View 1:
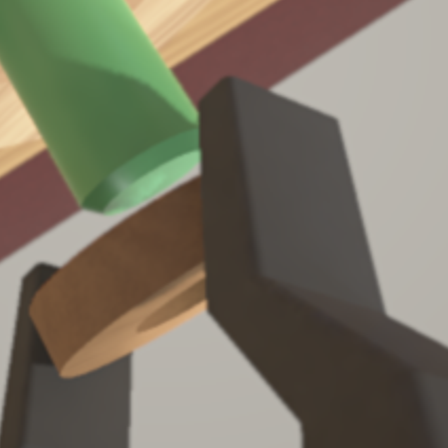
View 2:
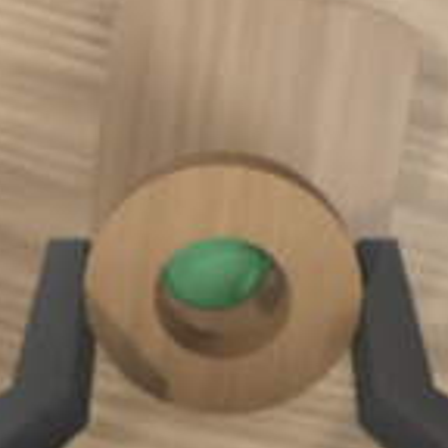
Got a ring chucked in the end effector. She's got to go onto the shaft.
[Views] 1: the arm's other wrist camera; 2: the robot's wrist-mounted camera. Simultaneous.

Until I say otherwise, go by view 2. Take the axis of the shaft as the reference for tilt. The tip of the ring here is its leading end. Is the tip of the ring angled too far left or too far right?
Too far right
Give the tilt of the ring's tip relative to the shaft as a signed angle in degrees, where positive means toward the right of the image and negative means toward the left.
+2°
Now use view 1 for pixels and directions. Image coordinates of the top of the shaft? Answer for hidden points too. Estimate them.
(154, 183)
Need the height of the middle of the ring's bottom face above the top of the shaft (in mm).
6 mm
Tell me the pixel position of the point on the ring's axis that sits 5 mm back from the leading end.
(191, 266)
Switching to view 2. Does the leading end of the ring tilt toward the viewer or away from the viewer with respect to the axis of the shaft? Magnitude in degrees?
toward, 3 degrees
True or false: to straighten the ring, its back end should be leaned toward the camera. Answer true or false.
true
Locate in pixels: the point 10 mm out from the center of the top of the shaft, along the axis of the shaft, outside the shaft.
(211, 287)
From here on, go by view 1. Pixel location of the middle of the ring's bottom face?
(171, 231)
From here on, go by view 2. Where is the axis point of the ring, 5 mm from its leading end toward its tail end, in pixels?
(222, 291)
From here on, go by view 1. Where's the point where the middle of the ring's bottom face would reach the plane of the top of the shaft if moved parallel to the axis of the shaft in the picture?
(146, 190)
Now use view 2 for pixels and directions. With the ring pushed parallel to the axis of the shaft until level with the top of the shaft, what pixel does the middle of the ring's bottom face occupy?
(224, 263)
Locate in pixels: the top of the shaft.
(212, 263)
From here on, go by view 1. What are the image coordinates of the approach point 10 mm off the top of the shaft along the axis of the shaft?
(196, 253)
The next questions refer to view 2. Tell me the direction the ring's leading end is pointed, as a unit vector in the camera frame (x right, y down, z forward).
[0.04, -0.21, 0.98]
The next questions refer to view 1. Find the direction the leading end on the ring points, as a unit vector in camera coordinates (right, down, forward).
[-0.50, -0.78, 0.37]
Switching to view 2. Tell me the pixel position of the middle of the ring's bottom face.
(224, 277)
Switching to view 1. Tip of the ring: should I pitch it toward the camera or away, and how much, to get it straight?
Toward, 3°
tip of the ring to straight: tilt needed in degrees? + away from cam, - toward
-3°
